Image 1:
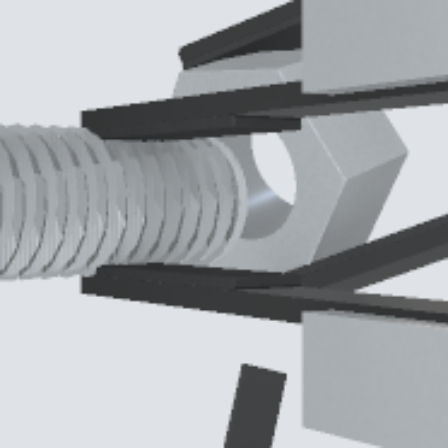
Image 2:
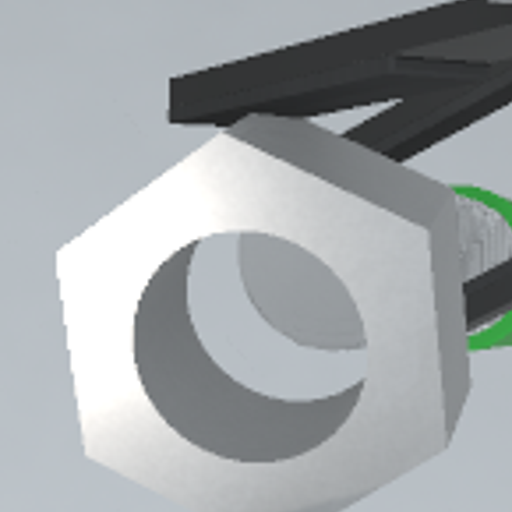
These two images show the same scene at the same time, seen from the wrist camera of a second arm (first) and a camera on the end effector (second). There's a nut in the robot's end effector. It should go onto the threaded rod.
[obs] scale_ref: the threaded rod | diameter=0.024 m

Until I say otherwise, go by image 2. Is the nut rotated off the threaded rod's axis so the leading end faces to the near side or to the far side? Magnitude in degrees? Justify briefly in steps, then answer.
Leading end at (291, 297)
20 mm back along its center line: (248, 347)
If it were straight, that would be at (236, 295)
The difference has a component of 14.0 px to the near side
At about 9.41 px/mm, that's 14.0 / 9.41 = 1.5 mm
Its back end leans asin(1.5 / 20) = 4° that way, so its leading end points to the far side
Answer: 4° to the far side
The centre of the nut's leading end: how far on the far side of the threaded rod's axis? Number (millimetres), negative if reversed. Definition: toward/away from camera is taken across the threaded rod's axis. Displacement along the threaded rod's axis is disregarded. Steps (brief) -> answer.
Image 2: leading end at (291, 297), threaded rod at (327, 252)
Image 1: leading end at (238, 175), threaded rod at (200, 200)
Let g be the gap along the axis, d the offset away from image 2's camera, and s the offset downward in image 2
s ≈ 5.6 mm
In image 2 it looks 3.3 mm out along the axis: 0.26 g + 0.96 d - 0.05 s = 3.3
In image 1 it looks 6.9 mm out along the axis: 0.71 g - 0.59 d - 0.38 s = 6.9
Solving: g = 12.9 mm, d = 0.2 mm
Answer: 0.2
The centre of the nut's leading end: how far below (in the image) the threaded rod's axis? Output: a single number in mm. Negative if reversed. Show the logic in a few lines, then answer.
Leading end at (291, 297), threaded rod at (327, 252)
Gap along the axis ≈ 12.9 mm
Pushed straight on, it lands at (321, 298)
Its miss has a component of 46.5 px toward the bottom of the picture
Scale that way ≈ 8.32 px/mm
Offset = 46.5 / 8.32 = 5.6 mm
Answer: 5.6
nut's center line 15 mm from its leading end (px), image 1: (287, 155)
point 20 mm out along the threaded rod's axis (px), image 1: (279, 199)
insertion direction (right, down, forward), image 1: [-0.82, 0.01, -0.58]
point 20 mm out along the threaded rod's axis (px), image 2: (280, 245)
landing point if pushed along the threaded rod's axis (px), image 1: (186, 174)
